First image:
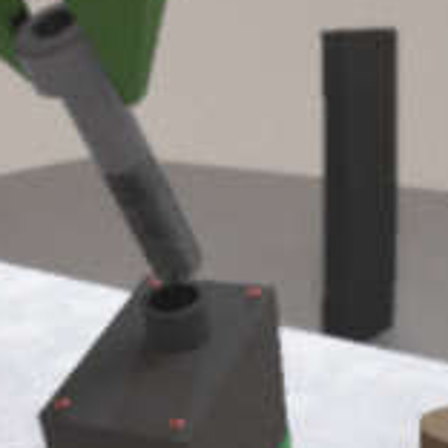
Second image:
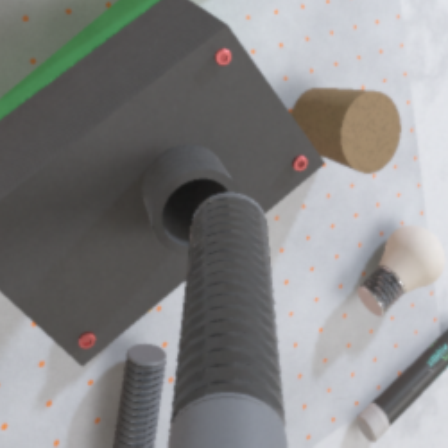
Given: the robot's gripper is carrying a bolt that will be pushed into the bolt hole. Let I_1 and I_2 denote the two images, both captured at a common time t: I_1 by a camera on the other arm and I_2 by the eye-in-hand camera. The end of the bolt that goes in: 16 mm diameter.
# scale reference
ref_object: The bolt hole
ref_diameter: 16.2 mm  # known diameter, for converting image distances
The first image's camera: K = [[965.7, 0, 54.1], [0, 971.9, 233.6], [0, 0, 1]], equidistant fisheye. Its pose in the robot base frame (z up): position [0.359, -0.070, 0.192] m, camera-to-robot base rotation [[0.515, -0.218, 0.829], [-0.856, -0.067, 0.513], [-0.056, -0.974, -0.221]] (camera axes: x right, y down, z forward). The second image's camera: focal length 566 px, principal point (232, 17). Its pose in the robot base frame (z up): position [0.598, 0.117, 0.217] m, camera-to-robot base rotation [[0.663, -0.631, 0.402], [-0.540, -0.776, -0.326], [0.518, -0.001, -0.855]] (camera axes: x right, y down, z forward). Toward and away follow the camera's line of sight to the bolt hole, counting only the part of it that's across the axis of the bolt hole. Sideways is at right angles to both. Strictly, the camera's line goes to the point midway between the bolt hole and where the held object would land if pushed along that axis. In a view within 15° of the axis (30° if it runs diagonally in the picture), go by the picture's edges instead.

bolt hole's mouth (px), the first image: (173, 297)
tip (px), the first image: (178, 265)
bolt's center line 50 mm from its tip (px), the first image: (116, 142)
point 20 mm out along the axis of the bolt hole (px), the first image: (163, 240)
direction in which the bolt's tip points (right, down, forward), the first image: [0.42, 0.68, 0.60]
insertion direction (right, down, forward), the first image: [0.20, 0.87, 0.45]
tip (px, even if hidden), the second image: (229, 223)
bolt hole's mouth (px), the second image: (198, 212)
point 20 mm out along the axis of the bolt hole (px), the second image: (224, 266)
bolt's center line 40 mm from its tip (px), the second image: (228, 403)
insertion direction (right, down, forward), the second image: [-0.30, -0.18, 0.94]
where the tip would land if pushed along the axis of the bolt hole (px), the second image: (217, 203)
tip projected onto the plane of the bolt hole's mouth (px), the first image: (182, 289)

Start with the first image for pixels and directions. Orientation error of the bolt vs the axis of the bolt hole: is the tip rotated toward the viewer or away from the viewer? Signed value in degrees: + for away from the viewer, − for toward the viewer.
13

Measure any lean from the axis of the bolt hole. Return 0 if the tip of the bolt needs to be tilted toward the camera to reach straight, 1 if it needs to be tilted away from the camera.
0

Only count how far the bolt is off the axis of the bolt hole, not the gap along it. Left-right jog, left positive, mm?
3.2 mm

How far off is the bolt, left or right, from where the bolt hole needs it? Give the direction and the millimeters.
3.2 mm right

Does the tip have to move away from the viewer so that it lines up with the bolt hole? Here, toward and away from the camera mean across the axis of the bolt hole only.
no

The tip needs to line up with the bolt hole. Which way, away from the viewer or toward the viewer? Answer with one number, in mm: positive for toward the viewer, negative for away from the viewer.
3.5

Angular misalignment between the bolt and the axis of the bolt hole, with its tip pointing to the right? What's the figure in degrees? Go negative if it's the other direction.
13

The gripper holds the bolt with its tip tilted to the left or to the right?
The tip is tilted to the right.
